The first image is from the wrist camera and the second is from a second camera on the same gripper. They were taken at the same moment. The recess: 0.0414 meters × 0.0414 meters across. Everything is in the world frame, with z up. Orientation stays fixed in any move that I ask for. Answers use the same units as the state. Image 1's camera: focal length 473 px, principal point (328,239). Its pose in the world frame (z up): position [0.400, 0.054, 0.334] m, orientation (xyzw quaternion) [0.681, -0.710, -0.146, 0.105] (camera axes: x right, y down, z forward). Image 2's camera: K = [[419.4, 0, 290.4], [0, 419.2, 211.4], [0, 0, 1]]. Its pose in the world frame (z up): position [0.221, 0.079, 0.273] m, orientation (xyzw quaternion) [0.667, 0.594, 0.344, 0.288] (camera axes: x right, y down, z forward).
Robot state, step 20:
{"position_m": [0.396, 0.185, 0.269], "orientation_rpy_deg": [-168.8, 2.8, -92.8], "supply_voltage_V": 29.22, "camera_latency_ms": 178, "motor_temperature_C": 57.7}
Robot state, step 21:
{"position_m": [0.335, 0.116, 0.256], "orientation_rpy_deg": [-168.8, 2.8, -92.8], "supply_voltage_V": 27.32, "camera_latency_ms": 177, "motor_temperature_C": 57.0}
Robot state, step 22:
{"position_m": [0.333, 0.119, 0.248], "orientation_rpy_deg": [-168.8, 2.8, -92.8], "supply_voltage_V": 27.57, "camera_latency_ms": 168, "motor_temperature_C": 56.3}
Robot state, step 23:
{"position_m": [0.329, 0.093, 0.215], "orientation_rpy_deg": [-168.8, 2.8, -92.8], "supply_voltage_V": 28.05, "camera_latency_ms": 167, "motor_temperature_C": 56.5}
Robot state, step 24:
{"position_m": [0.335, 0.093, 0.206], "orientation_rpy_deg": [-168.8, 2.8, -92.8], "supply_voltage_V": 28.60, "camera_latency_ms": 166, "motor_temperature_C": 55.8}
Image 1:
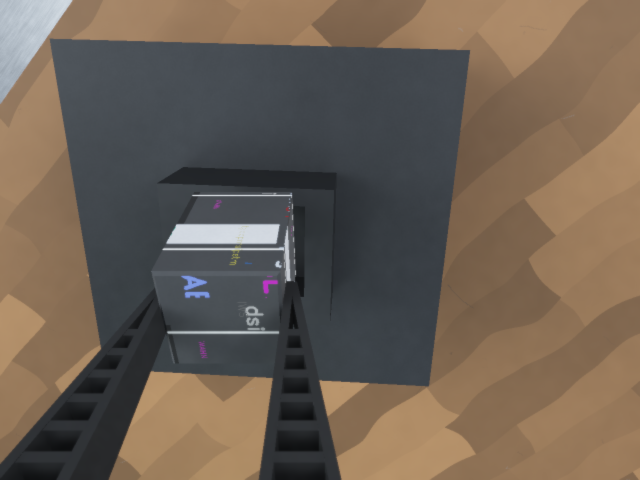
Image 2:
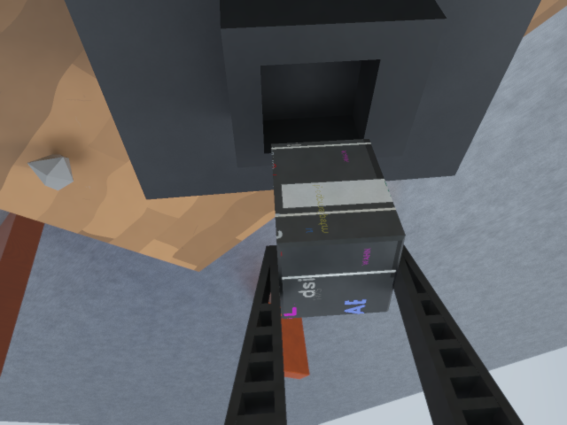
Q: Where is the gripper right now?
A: [0.335, 0.093, 0.206]
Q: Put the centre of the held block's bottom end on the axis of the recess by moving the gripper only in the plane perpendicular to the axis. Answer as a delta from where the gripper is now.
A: [-0.016, 0.003, 0.000]
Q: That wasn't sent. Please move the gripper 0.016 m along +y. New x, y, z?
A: [0.335, 0.109, 0.206]
